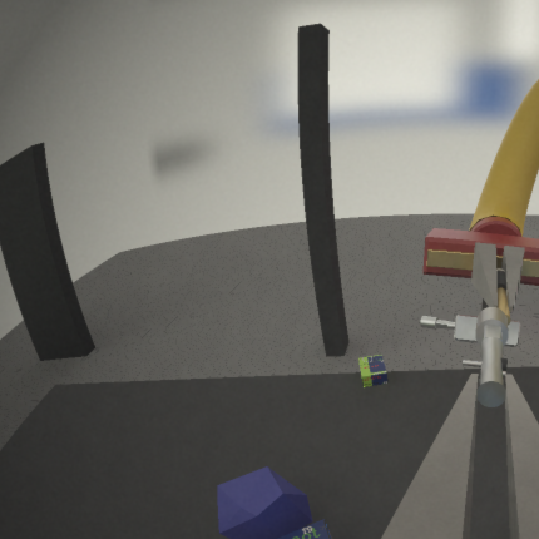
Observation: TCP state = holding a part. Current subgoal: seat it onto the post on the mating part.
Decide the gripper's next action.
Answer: Tilt the part's tail end 2° further from the camera, pivoting on its leading end. Move the part 7 mm to the right and 2 mm further from the camera. Then push it straight on.
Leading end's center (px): (492, 321)
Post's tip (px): (504, 320)
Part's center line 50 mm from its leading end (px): (491, 358)
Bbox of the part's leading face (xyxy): [477, 306, 507, 335]
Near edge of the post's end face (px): (503, 314)
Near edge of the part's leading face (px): (490, 306)
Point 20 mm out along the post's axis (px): (505, 334)
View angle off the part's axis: 19°
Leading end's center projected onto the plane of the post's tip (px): (492, 318)
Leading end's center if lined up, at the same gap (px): (504, 323)
